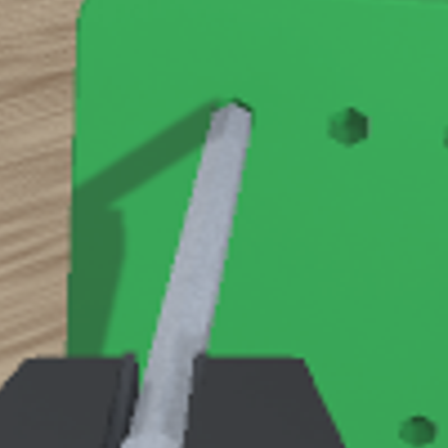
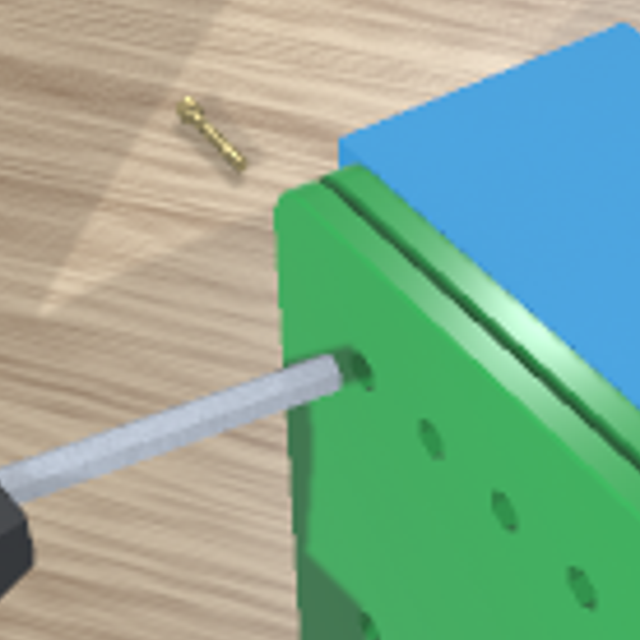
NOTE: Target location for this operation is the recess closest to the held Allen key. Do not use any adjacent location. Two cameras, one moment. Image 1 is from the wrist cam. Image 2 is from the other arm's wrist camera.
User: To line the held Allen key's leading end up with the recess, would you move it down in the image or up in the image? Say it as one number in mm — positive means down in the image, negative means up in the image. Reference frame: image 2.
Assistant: 1
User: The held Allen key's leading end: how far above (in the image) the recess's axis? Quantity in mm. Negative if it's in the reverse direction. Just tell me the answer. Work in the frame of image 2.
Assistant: 1
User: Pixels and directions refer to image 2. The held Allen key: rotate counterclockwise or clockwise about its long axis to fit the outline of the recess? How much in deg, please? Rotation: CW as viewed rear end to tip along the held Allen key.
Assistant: Can't tell exactly from this view: probably between 24 deg clockwise and 4 deg counterclockwise. I'd look again from closer, or from another side.
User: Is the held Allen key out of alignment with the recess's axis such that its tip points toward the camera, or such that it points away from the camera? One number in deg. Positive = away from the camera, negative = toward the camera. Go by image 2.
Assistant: 1
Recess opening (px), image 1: (232, 117)
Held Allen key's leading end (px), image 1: (232, 121)
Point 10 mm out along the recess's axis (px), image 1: (224, 177)
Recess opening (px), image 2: (362, 371)
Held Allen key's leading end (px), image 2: (332, 371)
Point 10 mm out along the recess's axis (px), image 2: (276, 410)
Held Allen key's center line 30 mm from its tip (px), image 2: (52, 470)
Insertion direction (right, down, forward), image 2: [0.83, -0.41, 0.37]
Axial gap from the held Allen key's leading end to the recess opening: 4 mm
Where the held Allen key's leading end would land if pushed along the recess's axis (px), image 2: (362, 358)
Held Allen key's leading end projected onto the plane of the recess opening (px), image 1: (235, 101)
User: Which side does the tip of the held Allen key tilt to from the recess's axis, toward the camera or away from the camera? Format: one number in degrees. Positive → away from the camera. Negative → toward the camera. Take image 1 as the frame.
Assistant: 4
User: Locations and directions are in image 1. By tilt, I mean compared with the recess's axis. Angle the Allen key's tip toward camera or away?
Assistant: toward
